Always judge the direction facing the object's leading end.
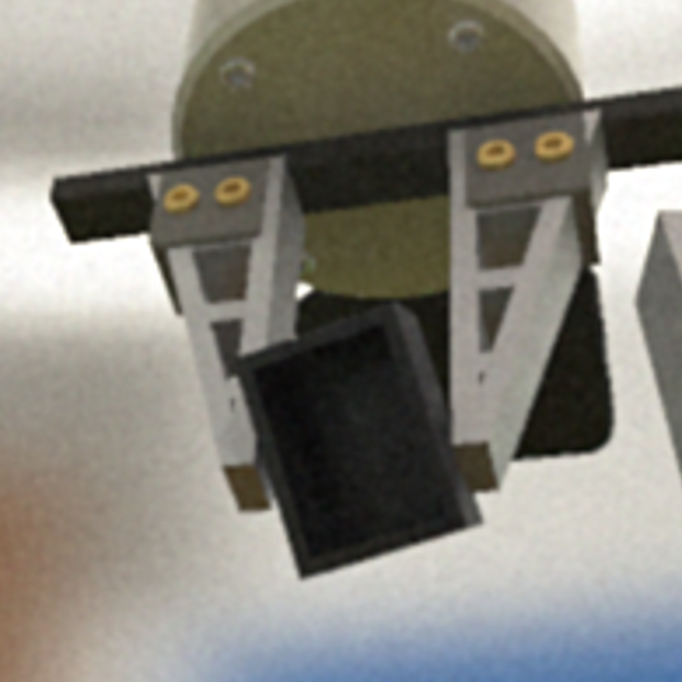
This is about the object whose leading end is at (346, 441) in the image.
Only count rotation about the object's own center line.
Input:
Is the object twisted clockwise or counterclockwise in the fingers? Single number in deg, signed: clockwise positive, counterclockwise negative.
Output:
-13
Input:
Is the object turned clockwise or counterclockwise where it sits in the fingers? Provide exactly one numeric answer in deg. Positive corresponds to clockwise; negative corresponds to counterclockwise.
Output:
-13
